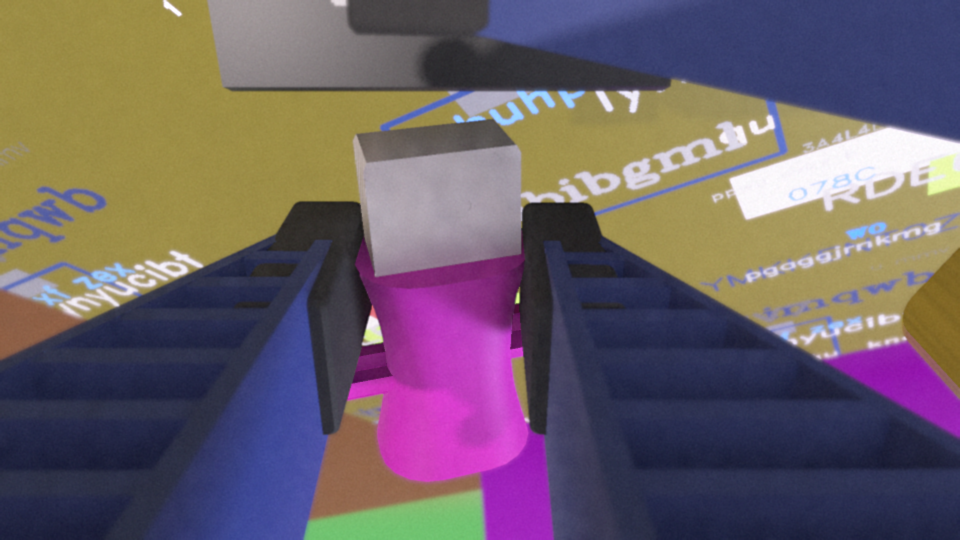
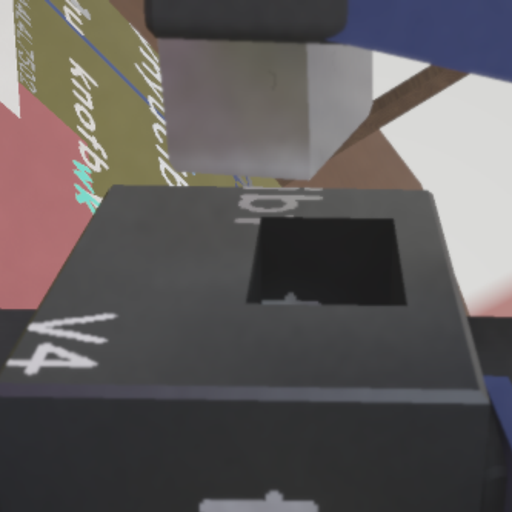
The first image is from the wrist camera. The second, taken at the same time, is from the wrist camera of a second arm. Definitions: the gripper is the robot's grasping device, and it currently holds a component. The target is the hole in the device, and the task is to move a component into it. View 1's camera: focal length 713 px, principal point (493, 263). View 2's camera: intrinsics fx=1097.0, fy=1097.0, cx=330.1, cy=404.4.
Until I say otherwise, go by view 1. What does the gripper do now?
Swing the component's back end 2° nearer to the camera, pivoting on its leading end. Twist it 15° anticlockwise, as seen from its back end. Move the component 3.6 mm nearer to the camera. Then guide it straight in.
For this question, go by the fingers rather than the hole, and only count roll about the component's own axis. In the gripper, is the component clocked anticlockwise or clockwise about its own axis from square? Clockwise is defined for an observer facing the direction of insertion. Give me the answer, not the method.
clockwise
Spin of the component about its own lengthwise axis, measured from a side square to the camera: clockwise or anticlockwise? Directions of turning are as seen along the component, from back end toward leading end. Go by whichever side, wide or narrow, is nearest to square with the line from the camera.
clockwise
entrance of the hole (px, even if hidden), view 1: (431, 68)
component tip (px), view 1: (434, 139)
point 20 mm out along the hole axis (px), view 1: (438, 244)
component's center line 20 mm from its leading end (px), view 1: (443, 290)
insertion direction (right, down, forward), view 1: [0.00, -0.88, -0.47]
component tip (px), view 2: (279, 141)
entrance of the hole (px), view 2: (327, 257)
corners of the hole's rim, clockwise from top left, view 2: (260, 216), (393, 218), (407, 306), (245, 303)
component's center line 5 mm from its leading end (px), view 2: (276, 70)
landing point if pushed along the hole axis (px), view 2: (279, 255)
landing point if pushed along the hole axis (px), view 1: (431, 60)
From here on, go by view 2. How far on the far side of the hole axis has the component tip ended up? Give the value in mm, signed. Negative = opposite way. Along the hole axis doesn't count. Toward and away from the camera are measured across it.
0.3
